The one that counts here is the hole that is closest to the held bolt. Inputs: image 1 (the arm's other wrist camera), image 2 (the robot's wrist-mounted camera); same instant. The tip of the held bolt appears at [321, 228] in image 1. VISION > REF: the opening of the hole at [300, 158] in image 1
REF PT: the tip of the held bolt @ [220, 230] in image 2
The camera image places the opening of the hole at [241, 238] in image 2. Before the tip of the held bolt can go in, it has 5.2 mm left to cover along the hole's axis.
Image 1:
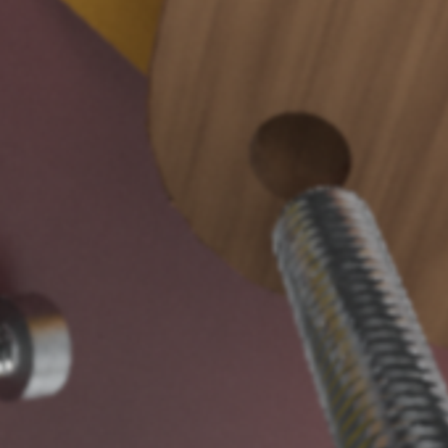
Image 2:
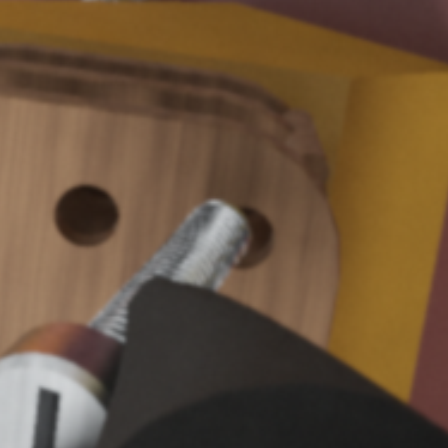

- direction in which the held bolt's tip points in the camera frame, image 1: [-0.29, -0.55, 0.78]
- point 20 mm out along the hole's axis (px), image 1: [261, 300]
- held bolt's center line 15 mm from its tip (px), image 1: [363, 341]
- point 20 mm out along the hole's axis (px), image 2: [245, 302]
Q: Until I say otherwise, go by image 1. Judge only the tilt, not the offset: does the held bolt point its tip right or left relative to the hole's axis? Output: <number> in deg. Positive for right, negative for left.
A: -17
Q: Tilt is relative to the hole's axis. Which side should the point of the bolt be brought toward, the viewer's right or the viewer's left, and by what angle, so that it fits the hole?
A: The viewer's right, 17°
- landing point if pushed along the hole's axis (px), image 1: [329, 195]
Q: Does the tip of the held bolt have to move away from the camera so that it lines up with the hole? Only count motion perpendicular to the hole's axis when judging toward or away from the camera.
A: no
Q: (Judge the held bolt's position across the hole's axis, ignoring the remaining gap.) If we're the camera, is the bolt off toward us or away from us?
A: away from us
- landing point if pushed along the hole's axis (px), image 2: [220, 216]
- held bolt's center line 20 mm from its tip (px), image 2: [163, 299]
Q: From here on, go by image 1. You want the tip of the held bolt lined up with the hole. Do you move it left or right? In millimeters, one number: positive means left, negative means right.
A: 2.9
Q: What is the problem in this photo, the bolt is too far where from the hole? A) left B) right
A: B
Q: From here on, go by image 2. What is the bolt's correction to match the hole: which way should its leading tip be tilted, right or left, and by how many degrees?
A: Left, 17 degrees
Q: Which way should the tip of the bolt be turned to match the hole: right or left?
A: Left
